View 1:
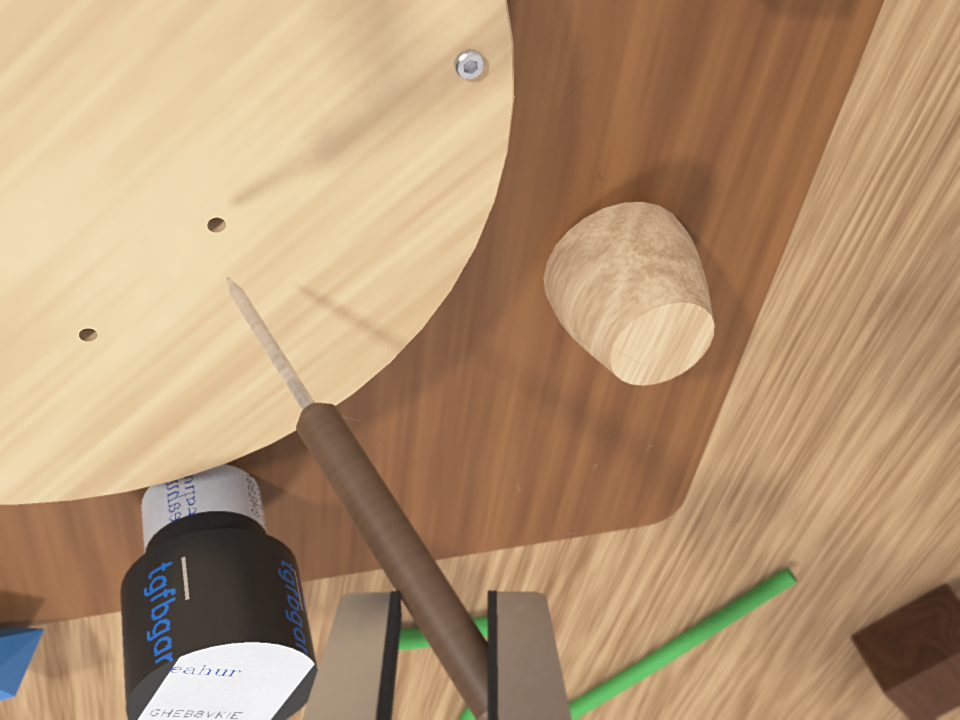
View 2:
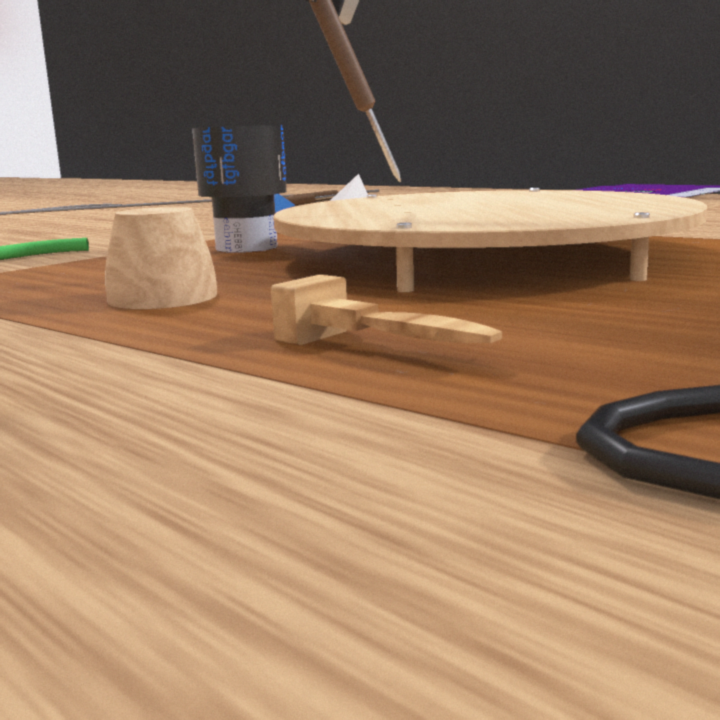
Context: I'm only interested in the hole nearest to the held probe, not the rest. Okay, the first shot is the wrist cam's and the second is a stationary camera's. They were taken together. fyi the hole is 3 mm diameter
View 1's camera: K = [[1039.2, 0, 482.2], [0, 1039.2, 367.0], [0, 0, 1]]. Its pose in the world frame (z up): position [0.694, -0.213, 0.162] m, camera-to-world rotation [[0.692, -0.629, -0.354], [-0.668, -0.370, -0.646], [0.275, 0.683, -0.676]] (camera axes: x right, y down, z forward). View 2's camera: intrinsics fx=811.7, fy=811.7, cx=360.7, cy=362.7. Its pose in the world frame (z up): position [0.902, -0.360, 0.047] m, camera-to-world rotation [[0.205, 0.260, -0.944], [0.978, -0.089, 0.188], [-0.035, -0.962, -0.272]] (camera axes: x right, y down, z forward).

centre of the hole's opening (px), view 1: x=216, y=225
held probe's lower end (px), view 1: x=227, y=277
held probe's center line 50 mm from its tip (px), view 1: x=389, y=534
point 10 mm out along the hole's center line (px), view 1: x=223, y=262
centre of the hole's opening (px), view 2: x=407, y=212
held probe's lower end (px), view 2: x=400, y=182
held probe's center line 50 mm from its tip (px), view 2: x=339, y=44
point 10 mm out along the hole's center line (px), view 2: x=407, y=183
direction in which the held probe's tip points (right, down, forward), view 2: [0.42, 0.83, 0.36]
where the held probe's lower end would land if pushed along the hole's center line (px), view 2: x=401, y=212
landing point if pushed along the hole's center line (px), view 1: x=220, y=237

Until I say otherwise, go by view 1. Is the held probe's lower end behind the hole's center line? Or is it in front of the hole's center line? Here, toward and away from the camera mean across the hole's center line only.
behind

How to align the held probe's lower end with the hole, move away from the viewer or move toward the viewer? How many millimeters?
toward, 3 mm

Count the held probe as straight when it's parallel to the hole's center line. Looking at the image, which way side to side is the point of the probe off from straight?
Left

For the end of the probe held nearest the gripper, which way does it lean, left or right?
right

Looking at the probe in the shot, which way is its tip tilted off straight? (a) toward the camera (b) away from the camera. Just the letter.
a

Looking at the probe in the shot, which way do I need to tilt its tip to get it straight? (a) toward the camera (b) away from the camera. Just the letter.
b

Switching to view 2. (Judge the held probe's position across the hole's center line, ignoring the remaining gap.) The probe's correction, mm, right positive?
2 mm
